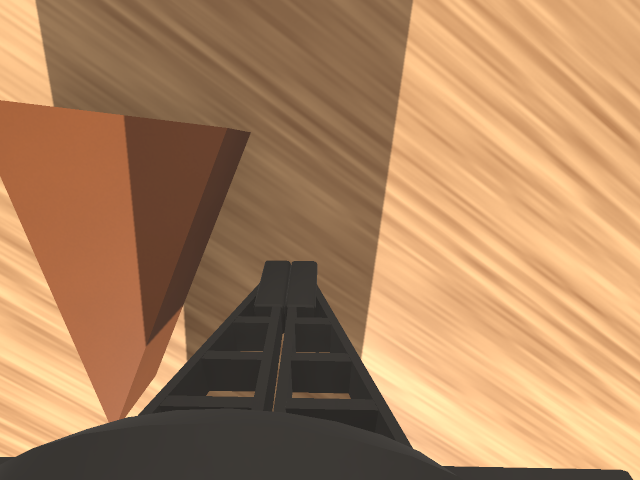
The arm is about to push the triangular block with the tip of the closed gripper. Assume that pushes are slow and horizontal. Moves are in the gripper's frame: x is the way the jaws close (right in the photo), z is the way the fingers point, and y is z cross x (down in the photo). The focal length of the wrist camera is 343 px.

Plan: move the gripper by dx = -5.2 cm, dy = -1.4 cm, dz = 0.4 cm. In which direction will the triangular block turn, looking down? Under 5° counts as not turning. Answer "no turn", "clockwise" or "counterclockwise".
no turn
